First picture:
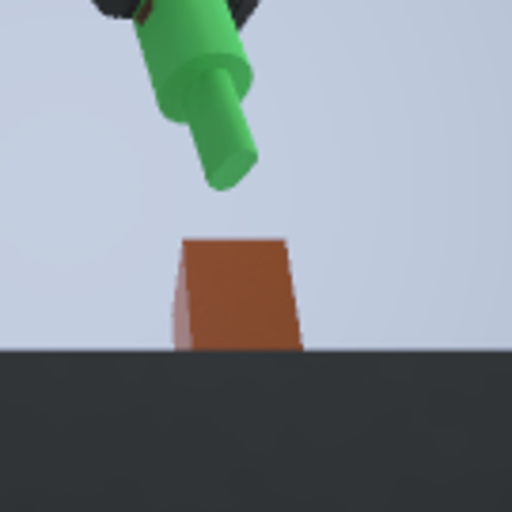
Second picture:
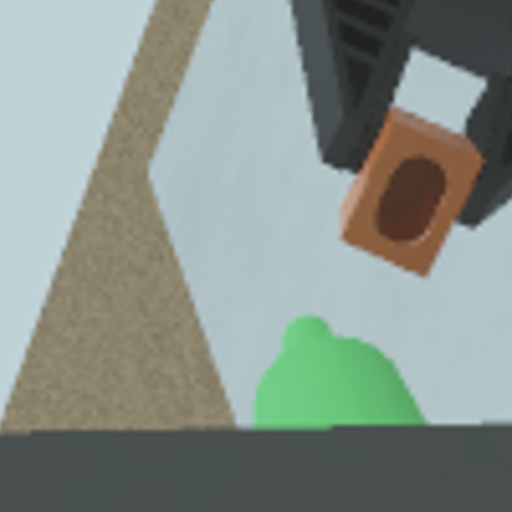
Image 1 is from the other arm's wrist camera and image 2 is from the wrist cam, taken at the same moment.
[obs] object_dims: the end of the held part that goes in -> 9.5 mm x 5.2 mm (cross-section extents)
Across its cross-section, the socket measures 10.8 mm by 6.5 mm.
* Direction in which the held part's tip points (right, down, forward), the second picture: [-0.02, -0.26, 0.97]
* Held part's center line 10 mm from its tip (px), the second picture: x=321, y=393
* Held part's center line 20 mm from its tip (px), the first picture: x=199, y=72

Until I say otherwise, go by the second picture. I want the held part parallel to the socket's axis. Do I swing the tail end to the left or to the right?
Left

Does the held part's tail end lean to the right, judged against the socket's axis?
Yes
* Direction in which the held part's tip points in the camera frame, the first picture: [0.17, 0.76, -0.62]

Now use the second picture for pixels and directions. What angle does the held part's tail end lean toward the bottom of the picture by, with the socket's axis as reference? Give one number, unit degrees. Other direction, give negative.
4

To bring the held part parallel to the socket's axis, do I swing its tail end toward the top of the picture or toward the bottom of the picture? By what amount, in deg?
4° up

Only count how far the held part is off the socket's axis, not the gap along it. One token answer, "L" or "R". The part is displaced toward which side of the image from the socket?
L

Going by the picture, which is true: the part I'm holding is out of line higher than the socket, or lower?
lower

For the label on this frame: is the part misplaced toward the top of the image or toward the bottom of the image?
Bottom
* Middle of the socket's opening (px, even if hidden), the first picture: x=225, y=279
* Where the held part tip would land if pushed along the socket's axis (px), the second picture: x=313, y=295
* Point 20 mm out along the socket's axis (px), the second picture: x=419, y=230
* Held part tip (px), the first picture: x=233, y=170
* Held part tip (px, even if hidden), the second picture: x=308, y=358
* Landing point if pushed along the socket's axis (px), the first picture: x=256, y=348

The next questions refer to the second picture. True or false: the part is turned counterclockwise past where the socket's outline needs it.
True
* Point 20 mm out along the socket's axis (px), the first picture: x=211, y=148
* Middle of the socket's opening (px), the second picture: x=411, y=200

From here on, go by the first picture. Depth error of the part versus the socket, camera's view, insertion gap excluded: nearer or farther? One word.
farther
